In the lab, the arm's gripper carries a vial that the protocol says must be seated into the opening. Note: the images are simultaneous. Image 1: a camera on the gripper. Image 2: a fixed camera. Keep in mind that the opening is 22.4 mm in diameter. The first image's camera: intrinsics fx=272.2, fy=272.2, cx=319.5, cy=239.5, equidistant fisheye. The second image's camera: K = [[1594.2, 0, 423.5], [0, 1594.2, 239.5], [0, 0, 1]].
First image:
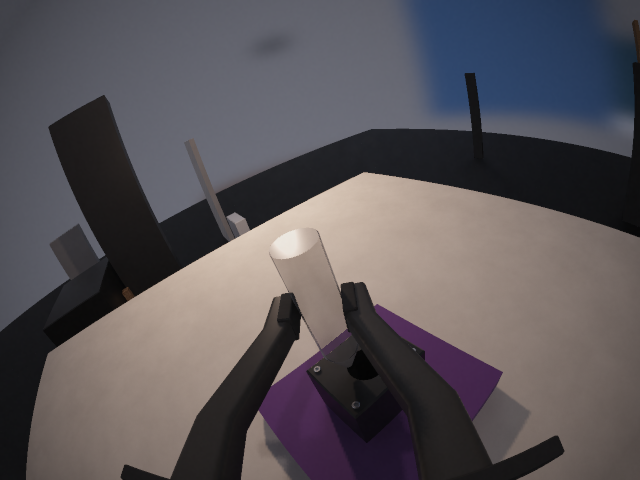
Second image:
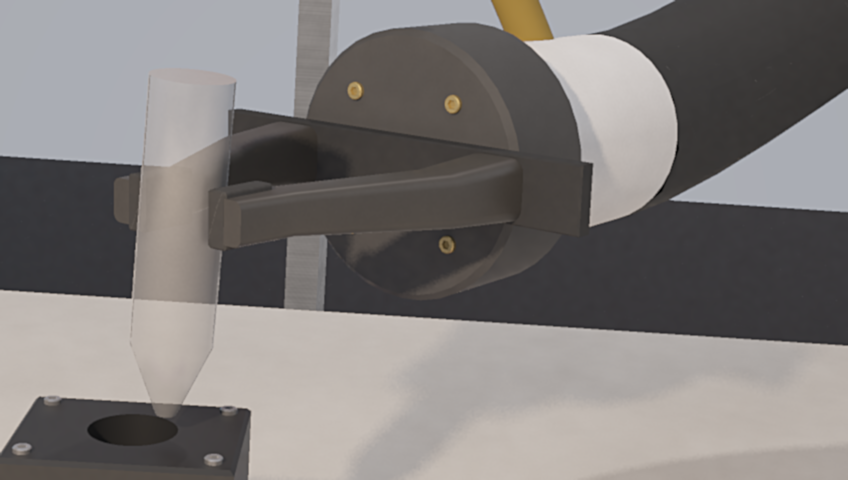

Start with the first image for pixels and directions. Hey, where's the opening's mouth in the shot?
(365, 363)
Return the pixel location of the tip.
(348, 363)
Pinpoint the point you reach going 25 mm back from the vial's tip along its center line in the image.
(336, 338)
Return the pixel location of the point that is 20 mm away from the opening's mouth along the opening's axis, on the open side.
(360, 344)
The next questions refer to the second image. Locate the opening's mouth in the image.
(132, 429)
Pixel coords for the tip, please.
(165, 413)
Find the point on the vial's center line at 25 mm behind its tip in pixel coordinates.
(173, 317)
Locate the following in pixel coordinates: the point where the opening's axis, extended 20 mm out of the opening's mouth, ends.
(134, 353)
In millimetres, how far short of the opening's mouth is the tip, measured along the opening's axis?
6 mm
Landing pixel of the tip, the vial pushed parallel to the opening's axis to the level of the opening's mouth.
(165, 437)
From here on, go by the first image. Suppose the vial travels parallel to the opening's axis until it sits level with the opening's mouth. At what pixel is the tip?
(349, 369)
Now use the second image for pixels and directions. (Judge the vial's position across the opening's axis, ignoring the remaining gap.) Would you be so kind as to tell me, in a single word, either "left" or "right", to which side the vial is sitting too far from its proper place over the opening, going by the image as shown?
right
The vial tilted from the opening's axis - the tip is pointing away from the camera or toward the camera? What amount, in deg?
away, 2°
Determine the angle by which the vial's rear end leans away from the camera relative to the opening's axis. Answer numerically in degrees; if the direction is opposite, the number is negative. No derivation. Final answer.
-2
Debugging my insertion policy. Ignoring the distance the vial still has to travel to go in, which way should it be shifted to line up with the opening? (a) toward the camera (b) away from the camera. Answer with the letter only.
b
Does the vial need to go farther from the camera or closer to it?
Farther from the camera, by 5 mm.
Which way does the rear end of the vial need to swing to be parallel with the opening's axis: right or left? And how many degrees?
left, 3°
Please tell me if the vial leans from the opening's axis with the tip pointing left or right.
left
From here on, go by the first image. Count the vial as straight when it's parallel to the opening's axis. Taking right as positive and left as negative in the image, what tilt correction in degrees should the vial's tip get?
-3°
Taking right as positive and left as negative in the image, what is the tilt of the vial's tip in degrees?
3°
